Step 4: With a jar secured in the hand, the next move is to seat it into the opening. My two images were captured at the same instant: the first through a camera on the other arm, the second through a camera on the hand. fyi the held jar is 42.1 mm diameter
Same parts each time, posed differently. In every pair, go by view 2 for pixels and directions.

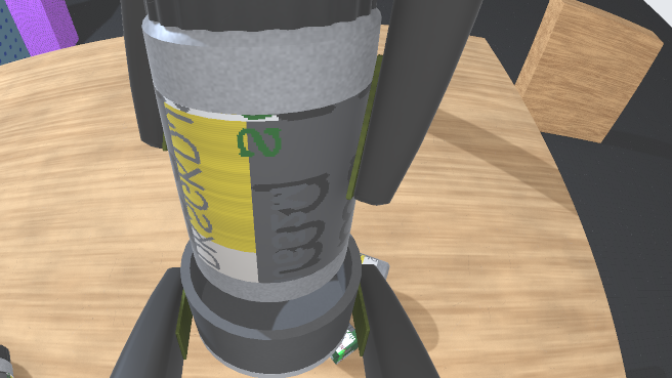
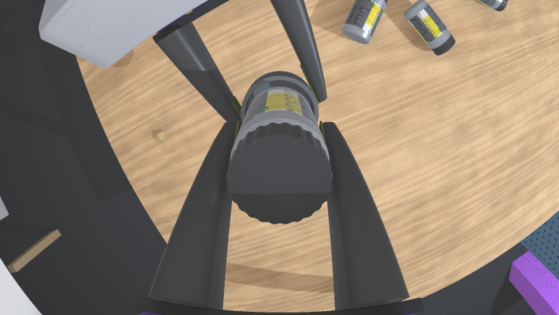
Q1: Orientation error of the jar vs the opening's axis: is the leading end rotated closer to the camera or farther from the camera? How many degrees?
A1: 0°
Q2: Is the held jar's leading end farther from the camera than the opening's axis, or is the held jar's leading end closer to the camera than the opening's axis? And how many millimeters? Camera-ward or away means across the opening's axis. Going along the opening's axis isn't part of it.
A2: 0 mm
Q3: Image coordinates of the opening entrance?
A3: (279, 114)
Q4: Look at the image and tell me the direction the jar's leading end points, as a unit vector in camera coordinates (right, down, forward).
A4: [0.02, -0.40, 0.92]

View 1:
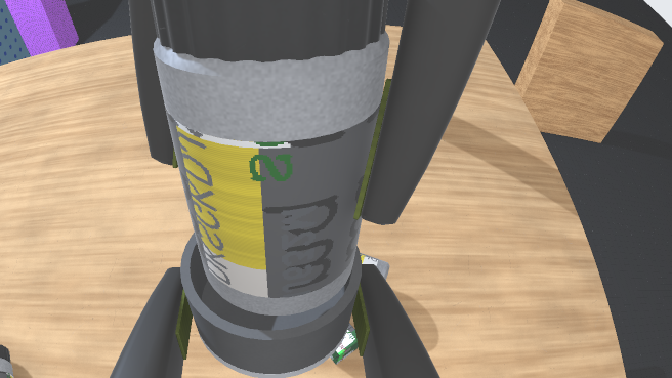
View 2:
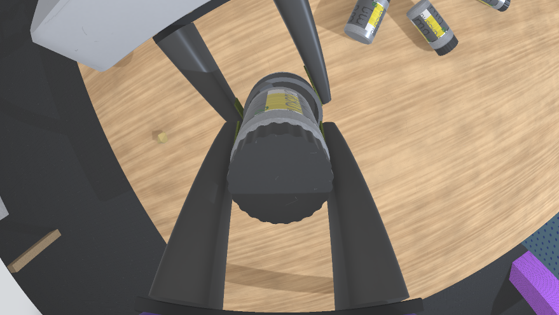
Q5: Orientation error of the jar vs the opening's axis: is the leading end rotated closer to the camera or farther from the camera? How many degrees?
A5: 0°
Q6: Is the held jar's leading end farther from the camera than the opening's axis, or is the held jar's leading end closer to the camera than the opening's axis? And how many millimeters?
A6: 0 mm
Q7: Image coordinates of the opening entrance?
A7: (283, 116)
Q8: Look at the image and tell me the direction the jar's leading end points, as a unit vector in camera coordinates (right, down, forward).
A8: [0.01, -0.40, 0.92]

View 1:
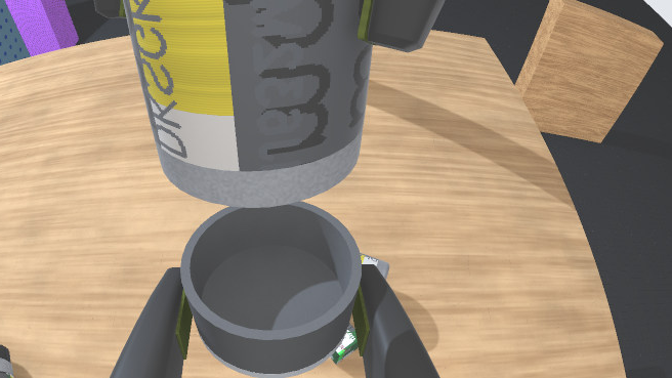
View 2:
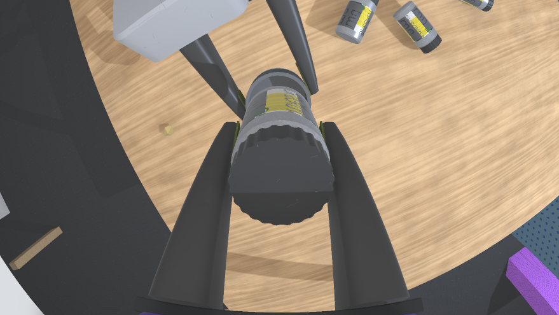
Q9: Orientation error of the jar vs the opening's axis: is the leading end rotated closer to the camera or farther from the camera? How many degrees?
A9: Closer, 1°
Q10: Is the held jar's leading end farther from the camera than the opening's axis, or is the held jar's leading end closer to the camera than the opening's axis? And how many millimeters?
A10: Closer, 3 mm
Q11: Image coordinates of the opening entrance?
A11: (278, 104)
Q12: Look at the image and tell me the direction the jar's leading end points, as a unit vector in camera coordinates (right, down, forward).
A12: [0.00, -0.42, 0.91]

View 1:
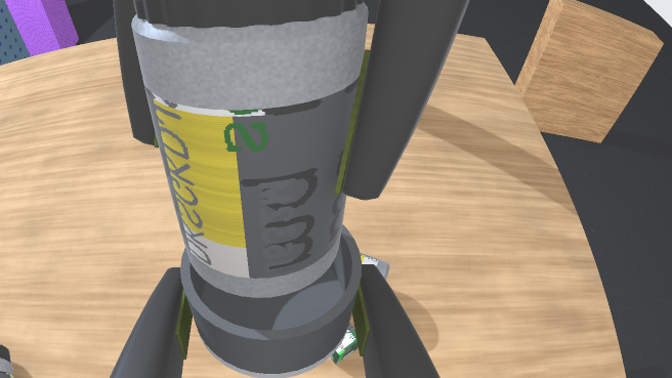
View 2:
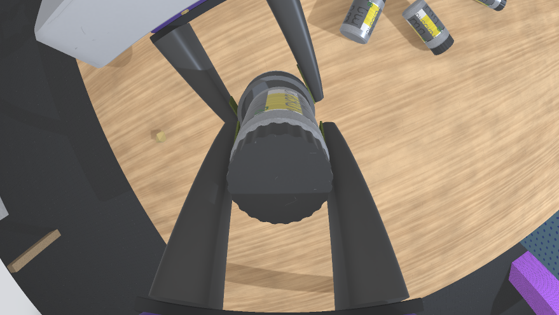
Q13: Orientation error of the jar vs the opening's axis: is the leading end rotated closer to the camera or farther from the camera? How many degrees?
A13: 0°
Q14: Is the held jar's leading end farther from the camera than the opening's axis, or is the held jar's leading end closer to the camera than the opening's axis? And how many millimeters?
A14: 0 mm
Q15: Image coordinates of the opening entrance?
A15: (276, 114)
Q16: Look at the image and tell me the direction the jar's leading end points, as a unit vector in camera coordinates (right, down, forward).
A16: [0.02, -0.40, 0.92]

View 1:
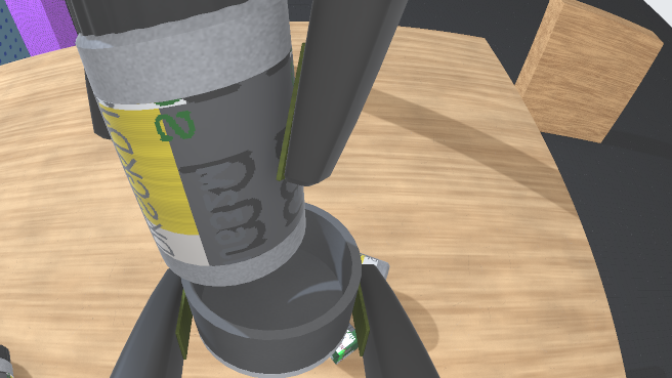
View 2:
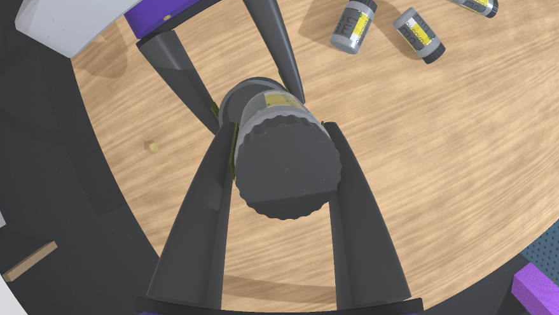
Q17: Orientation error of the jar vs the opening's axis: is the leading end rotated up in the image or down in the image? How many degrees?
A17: 0°
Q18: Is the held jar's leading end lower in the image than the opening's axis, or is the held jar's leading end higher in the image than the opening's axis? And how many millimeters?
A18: 0 mm
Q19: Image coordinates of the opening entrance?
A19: (256, 118)
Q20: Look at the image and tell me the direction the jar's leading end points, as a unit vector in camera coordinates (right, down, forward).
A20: [-0.07, -0.33, 0.94]
